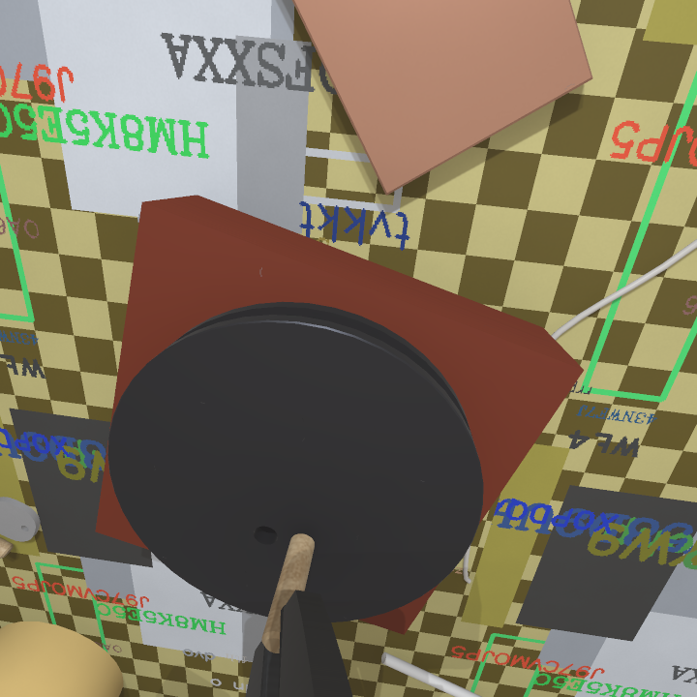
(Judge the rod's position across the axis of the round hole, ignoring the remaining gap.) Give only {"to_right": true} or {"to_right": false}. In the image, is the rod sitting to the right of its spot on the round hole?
{"to_right": true}

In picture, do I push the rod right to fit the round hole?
No

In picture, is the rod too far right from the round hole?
Yes

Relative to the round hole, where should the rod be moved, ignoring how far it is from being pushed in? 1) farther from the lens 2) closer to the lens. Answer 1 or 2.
1

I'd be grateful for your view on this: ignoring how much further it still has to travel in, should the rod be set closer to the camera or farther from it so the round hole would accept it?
farther

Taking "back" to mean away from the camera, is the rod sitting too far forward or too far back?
too far forward
